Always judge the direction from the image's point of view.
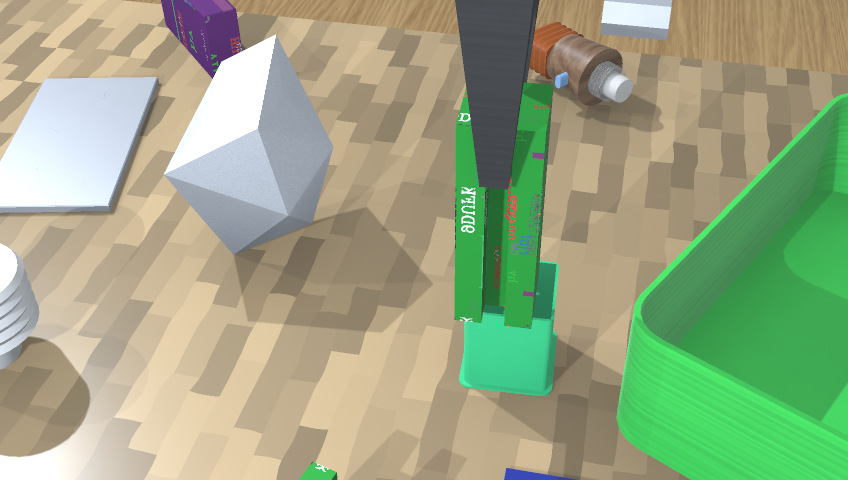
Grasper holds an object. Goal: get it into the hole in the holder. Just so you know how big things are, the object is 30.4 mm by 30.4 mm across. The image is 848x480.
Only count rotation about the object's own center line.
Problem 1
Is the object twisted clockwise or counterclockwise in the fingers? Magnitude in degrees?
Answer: 0°
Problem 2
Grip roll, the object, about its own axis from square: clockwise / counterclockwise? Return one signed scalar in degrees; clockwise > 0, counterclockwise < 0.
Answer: 0
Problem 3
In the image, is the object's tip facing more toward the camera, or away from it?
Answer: away
